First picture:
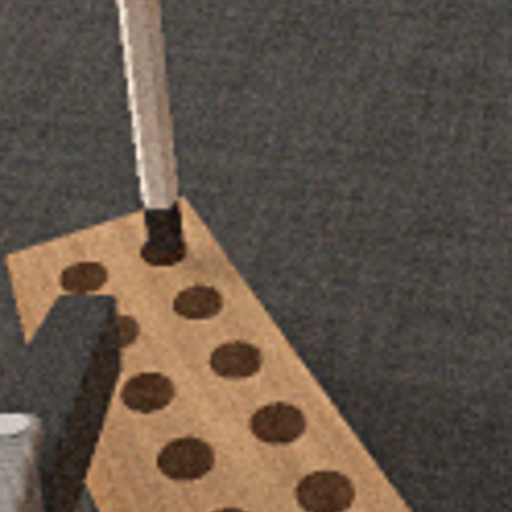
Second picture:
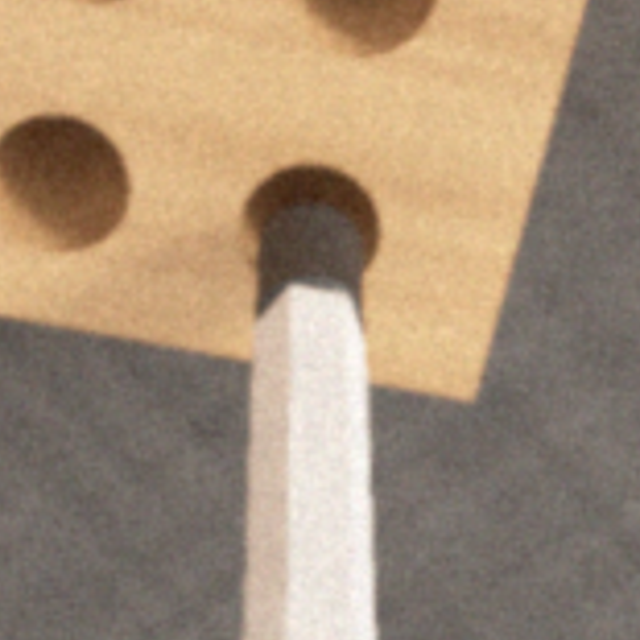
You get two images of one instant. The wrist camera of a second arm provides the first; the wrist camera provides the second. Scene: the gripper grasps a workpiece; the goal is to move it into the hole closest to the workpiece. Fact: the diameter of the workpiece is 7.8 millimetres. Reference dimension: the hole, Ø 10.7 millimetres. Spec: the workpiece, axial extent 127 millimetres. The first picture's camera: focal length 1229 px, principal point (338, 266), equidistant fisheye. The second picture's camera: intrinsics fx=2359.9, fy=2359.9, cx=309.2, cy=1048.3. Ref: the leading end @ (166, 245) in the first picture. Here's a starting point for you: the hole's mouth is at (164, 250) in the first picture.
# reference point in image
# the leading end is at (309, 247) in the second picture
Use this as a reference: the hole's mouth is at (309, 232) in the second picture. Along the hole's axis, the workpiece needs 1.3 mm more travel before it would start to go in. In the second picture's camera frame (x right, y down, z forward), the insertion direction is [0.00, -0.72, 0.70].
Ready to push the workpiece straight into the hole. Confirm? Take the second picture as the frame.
Yes. It's lined up and straight, so slide it straight in.
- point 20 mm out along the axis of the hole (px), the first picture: (155, 177)
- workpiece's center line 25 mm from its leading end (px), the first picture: (155, 151)
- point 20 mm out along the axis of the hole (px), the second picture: (309, 372)
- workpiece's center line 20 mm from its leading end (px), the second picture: (309, 389)
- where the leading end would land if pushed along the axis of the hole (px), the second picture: (309, 239)
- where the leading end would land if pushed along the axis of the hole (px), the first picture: (166, 249)
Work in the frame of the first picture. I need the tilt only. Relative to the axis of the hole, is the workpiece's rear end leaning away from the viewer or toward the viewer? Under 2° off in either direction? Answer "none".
none
